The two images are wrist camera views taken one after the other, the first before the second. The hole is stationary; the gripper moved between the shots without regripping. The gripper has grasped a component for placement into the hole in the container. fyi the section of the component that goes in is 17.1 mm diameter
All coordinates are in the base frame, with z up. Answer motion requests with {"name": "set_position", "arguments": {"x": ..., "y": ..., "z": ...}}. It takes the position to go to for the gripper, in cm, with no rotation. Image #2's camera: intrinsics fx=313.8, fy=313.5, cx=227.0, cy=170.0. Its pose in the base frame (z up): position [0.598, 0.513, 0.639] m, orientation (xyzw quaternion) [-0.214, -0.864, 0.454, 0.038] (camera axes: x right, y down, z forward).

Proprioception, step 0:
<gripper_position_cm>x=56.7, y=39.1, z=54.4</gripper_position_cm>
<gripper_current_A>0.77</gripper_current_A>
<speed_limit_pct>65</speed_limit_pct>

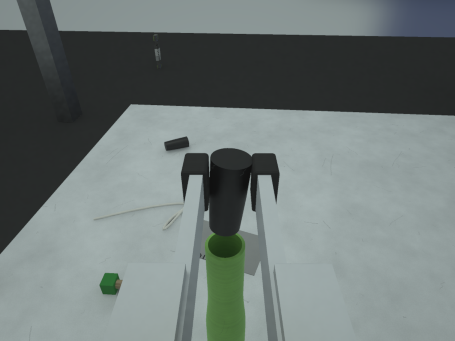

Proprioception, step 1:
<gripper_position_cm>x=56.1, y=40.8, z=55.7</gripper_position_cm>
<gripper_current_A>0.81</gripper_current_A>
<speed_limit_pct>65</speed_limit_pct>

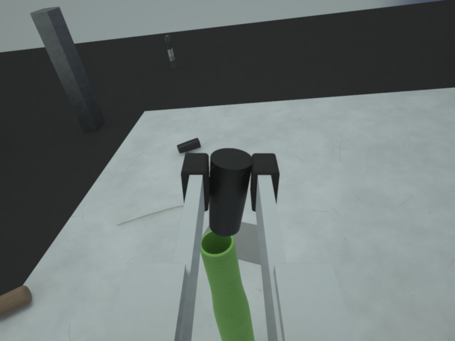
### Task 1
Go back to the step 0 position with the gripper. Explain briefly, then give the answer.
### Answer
Now at x=56.1, y=40.8, z=55.7
Move by x=0.6, y=-1.7, z=-1.3
x: 56.1 + 0.6 = 56.7
y: 40.8 - 1.7 = 39.1
z: 55.7 - 1.3 = 54.4
Answer: {"name": "set_position", "arguments": {"x": 56.7, "y": 39.1, "z": 54.4}}
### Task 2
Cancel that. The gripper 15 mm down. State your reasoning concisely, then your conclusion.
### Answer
Now at x=56.1, y=40.8, z=55.7
Move by x=0.0, y=0.0, z=-1.5
x: 56.1 + 0.0 = 56.1
y: 40.8 + 0.0 = 40.8
z: 55.7 - 1.5 = 54.2
Answer: {"name": "set_position", "arguments": {"x": 56.1, "y": 40.8, "z": 54.2}}
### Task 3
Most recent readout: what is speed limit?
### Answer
65%
